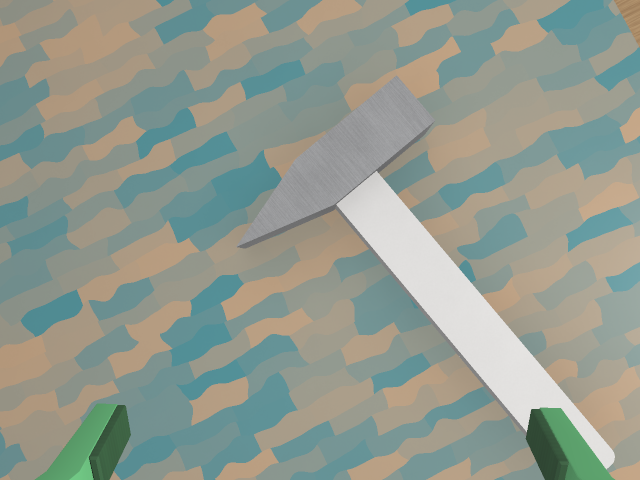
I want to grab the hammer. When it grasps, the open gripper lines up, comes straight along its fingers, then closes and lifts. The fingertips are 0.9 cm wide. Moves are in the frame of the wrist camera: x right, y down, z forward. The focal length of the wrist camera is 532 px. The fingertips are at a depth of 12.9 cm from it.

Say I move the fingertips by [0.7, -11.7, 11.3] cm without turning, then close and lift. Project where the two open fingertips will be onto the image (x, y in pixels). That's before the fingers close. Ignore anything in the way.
[232, 79] and [445, 79]

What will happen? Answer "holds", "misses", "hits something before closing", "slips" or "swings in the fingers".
slips
